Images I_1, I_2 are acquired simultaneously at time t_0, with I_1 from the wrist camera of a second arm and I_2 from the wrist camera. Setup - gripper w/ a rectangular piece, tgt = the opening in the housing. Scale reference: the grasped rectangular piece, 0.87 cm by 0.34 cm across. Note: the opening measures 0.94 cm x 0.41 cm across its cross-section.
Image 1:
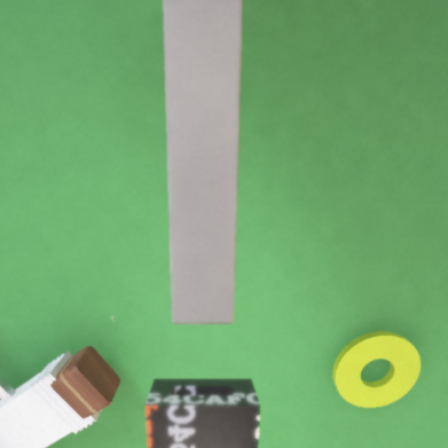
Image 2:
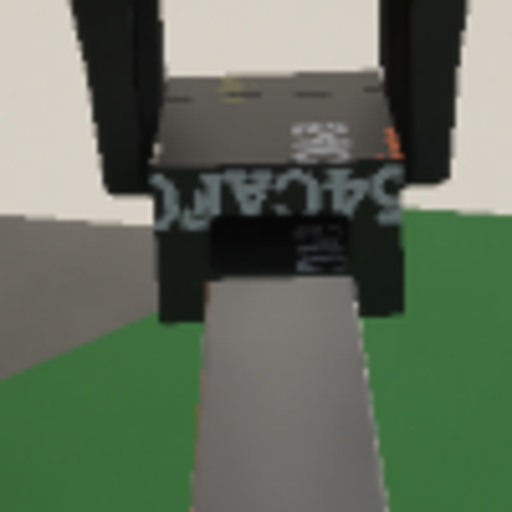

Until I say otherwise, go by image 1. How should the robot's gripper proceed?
It's lined up and straight, so guide it straight in.
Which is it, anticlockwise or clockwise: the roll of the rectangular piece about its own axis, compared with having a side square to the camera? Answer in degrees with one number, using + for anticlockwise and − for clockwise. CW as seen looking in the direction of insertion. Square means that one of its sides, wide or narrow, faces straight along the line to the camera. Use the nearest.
0
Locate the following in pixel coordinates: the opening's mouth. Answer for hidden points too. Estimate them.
(202,390)
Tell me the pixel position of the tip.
(202,322)
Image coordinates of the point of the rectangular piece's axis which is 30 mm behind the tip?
(202,68)
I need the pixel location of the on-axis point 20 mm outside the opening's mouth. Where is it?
(202,254)
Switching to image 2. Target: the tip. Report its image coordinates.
(281,303)
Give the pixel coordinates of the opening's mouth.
(279,242)
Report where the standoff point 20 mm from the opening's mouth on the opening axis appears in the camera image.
(283,365)
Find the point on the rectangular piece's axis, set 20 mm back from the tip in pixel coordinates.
(286,454)
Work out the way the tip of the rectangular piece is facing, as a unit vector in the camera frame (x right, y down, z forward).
[0.00, -0.32, 0.95]
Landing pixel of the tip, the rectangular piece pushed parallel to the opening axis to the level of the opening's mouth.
(279,242)
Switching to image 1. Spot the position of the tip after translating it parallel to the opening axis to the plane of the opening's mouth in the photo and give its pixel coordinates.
(202,390)
